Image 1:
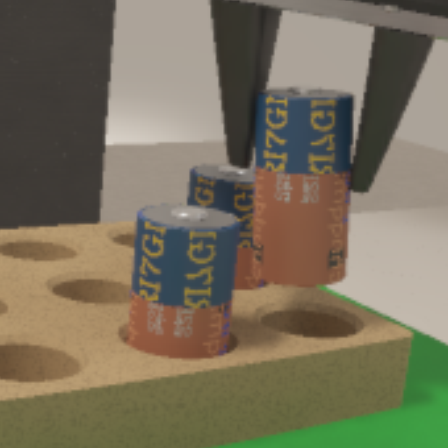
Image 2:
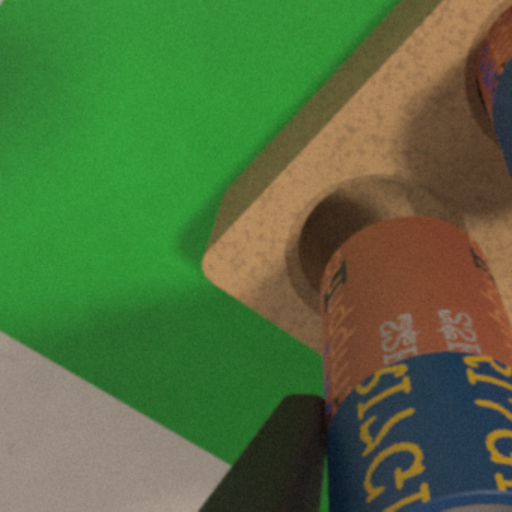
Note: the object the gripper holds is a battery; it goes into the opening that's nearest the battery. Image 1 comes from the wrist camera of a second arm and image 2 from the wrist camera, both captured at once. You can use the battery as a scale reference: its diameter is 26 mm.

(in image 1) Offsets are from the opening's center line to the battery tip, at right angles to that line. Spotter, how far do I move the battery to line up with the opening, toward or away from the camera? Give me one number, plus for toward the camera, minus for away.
-2.1 mm

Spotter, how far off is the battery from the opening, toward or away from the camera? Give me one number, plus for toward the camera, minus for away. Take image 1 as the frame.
+2.1 mm

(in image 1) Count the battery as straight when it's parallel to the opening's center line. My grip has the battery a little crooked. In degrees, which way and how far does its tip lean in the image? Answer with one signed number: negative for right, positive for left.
-4.2°

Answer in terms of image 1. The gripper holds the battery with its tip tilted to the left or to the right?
The tip is tilted to the right.

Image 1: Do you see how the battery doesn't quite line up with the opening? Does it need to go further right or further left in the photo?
It needs to go further right.
